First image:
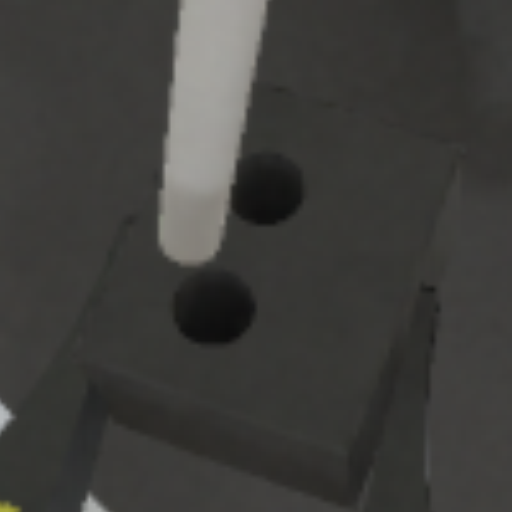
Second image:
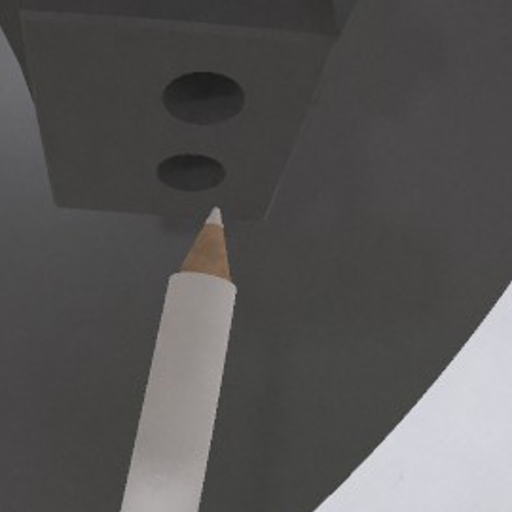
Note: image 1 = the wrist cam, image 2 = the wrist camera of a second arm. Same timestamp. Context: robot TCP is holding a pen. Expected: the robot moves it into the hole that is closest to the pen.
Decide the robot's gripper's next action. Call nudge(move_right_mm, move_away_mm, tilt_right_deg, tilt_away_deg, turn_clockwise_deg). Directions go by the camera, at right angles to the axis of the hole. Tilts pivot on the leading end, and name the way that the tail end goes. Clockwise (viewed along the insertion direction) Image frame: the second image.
nudge(-1.8, 0.2, 9, -3, 0)
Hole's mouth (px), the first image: [213, 307]
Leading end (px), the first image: [185, 262]
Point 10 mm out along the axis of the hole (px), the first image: [206, 284]
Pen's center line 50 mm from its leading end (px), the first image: [210, 96]
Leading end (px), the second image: [216, 209]
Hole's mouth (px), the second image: [203, 99]
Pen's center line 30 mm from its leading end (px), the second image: [171, 451]
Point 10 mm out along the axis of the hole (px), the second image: [202, 157]
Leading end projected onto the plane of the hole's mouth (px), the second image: [216, 98]
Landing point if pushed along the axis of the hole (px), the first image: [200, 305]
